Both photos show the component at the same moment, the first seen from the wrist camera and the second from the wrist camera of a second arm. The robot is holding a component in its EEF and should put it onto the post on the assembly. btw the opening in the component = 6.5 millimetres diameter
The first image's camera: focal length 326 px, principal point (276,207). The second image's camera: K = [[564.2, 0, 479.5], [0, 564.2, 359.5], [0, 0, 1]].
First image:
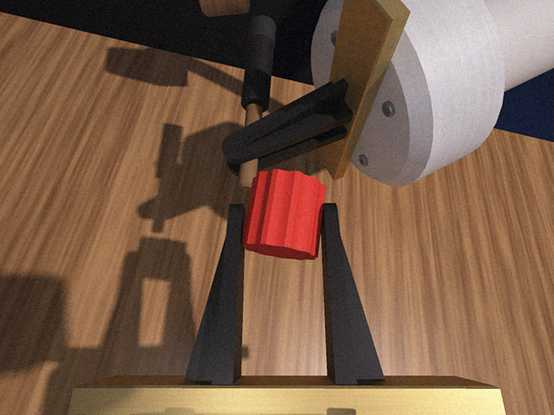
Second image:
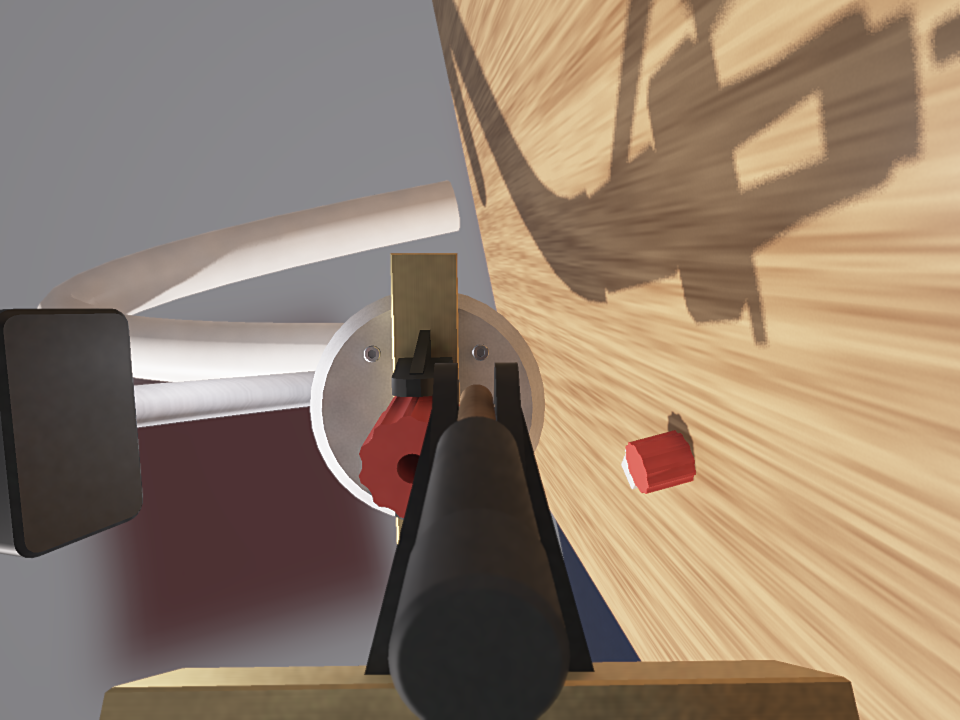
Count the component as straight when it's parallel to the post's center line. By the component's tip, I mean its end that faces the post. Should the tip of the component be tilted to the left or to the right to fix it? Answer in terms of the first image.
The tip should be tilted to the left.

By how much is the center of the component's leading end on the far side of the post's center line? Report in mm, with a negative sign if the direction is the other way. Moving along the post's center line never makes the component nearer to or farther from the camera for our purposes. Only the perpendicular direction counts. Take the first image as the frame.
-14

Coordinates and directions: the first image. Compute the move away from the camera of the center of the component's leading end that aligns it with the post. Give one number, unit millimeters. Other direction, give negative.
14

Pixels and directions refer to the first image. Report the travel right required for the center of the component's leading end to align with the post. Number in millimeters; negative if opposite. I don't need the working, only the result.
-14

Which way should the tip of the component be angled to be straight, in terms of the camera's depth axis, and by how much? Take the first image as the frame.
Away from the camera, 3.0°

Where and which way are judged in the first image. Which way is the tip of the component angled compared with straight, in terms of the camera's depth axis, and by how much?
Toward the camera, 3.0°
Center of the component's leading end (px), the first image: (289,184)
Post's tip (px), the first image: (246,188)
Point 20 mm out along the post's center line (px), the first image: (240,245)
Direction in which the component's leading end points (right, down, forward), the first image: [0.16, -0.95, 0.28]
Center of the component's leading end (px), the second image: (412,468)
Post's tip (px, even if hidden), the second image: (476,399)
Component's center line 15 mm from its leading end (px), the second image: (422,440)
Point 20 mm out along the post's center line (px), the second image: (476,379)
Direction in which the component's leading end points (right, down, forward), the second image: [-0.04, 0.24, -0.97]
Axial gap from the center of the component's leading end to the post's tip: 3 mm
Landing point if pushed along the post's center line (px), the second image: (411,474)
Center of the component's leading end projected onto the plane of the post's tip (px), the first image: (289,174)
